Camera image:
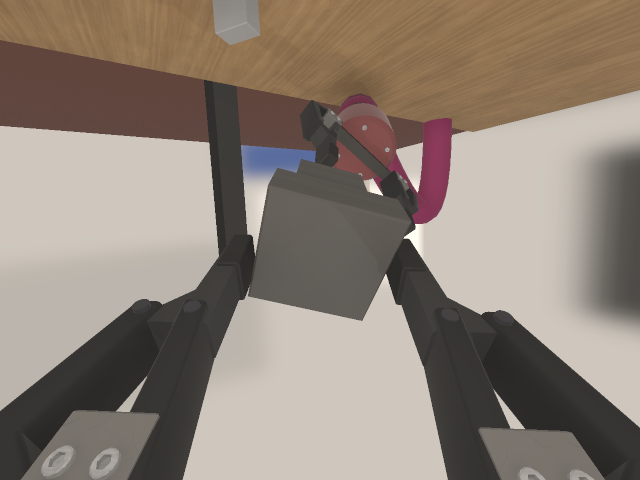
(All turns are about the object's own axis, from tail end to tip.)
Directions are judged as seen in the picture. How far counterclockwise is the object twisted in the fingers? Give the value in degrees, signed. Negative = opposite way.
-14

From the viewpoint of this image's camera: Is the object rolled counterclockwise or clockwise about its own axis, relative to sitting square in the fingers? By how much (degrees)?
14 degrees clockwise

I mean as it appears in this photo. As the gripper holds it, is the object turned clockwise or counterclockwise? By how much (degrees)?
14 degrees clockwise

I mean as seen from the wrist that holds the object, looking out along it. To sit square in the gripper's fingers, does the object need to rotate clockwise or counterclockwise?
counterclockwise
